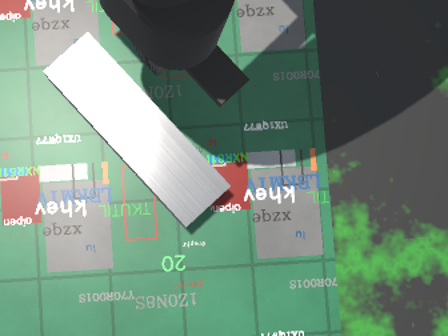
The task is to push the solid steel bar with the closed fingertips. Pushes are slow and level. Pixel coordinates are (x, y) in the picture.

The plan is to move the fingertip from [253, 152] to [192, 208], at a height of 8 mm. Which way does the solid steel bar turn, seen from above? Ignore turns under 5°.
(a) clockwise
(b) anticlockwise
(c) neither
a
